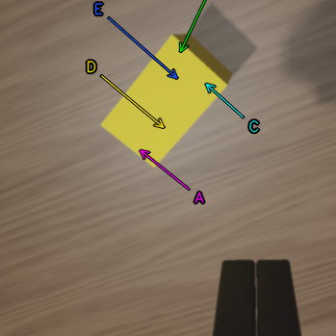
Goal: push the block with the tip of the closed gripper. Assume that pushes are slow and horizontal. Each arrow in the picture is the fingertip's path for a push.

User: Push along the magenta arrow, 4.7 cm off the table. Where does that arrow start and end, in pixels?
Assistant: From (188, 189) to (140, 150)

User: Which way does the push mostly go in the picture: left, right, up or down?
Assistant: left

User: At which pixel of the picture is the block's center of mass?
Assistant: (172, 96)

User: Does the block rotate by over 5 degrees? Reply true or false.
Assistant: true
